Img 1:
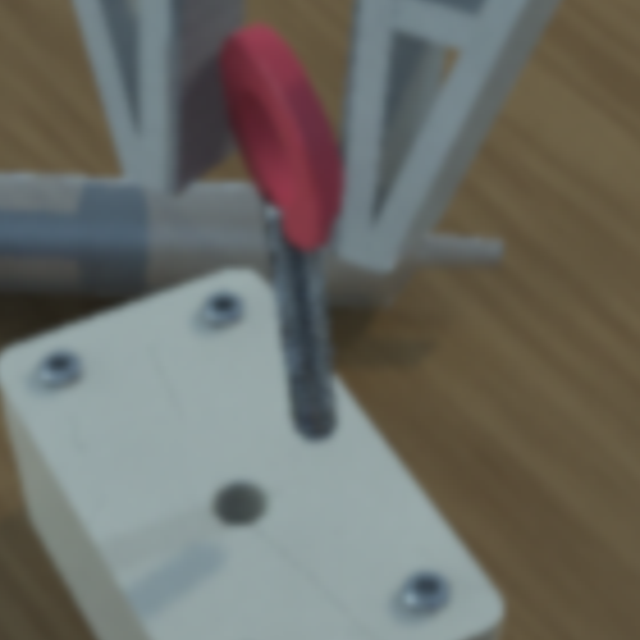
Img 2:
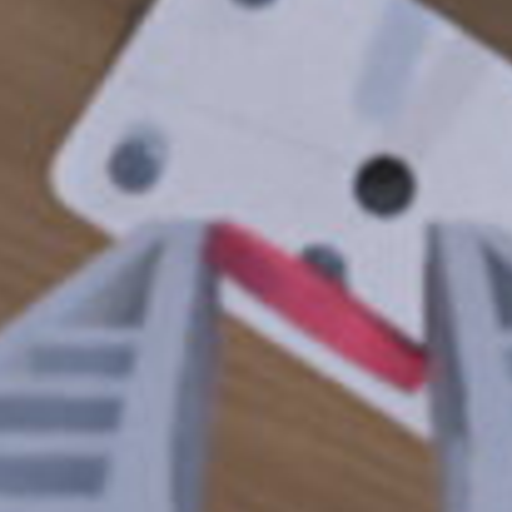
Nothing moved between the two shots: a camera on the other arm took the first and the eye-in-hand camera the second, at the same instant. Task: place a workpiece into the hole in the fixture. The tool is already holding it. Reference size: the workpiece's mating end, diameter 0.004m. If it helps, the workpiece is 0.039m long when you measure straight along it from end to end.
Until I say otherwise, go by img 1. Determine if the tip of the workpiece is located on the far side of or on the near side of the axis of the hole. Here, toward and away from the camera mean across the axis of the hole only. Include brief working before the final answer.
Tip at x=315, y=426, hole at x=239, y=503
Gap along the axis ≈ 7.4 mm
Pushed straight in, it lands at x=316, y=484
Its miss has a component of 15.1 px to the far side
Scale that way ≈ 8.51 px/mm
Offset = 15.1 / 8.51 = 1.8 mm
=> far side

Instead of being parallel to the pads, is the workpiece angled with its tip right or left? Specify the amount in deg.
0°

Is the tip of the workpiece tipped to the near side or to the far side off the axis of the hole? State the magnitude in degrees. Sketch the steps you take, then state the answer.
Tip at x=315, y=426
30 mm back along its center line: x=284, y=159
If it were straight, that would be at x=307, y=131
The difference has a component of 25.2 px to the near side
At about 9.06 px/mm, that's 25.2 / 9.06 = 2.8 mm
Its tail end leans asin(2.8 / 30) = 5° that way, so its tip points to the far side
=> far side, 5°

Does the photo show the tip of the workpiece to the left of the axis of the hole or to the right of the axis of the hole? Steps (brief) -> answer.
Tip at x=315, y=426, hole at x=239, y=503
Gap along the axis ≈ 7.4 mm
Pushed straight in, it lands at x=316, y=484
Its miss has a component of 78.7 px right
Scale that way ≈ 11.26 px/mm
Offset = 78.7 / 11.26 = 7.0 mm
=> right

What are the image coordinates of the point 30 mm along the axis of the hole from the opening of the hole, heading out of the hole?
x=216, y=235

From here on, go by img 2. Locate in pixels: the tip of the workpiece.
x=319, y=269

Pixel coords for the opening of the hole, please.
x=384, y=186

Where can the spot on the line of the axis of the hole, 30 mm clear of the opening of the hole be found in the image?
x=399, y=250

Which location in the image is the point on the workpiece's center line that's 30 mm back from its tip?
x=318, y=302

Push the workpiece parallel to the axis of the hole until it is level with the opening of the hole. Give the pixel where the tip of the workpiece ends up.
x=320, y=252
